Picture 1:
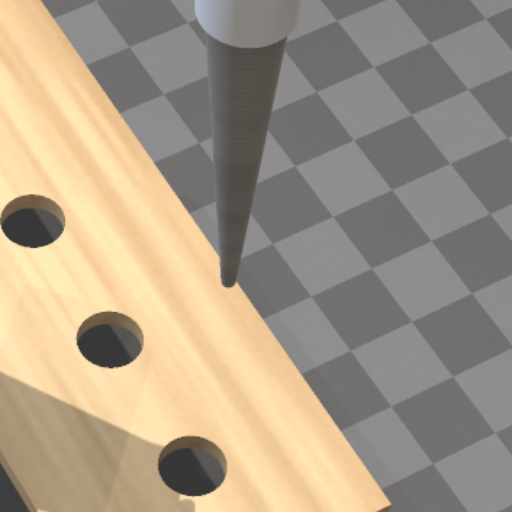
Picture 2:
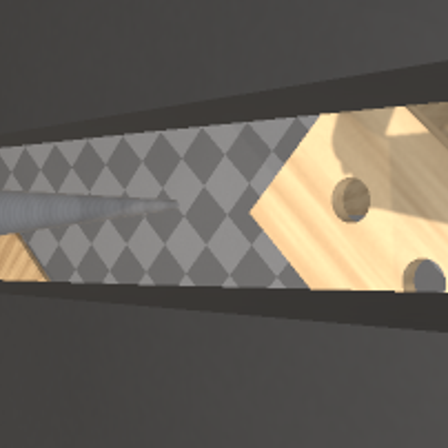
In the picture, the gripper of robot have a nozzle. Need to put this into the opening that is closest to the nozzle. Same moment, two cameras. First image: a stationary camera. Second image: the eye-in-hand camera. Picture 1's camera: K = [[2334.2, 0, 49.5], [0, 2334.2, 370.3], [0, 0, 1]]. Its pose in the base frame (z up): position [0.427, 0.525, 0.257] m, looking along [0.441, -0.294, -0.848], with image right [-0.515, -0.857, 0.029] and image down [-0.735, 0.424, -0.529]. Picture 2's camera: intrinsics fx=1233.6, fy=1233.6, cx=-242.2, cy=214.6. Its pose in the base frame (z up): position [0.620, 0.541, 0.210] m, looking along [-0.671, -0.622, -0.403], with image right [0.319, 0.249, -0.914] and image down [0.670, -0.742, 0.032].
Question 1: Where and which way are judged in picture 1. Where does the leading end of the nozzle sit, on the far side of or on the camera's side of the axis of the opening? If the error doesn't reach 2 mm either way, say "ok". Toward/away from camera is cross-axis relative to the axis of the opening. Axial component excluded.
ok
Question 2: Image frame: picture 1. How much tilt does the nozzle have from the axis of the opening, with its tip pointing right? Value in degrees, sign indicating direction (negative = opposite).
3
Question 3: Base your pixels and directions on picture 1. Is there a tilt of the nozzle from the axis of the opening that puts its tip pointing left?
no
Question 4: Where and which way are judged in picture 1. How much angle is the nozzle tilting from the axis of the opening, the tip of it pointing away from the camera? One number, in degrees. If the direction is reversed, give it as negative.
-1
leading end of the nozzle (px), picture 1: [228, 281]
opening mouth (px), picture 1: [192, 465]
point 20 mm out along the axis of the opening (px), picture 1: [209, 363]
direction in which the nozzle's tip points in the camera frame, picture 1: [0.02, 0.55, 0.84]
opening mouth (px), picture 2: [350, 200]
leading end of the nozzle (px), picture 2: [175, 204]
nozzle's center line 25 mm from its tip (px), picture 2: [40, 210]
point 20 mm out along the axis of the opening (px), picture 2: [254, 203]
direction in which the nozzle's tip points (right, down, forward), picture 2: [0.89, -0.04, 0.45]
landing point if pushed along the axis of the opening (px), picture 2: [347, 198]
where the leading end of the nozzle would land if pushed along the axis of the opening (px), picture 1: [197, 469]
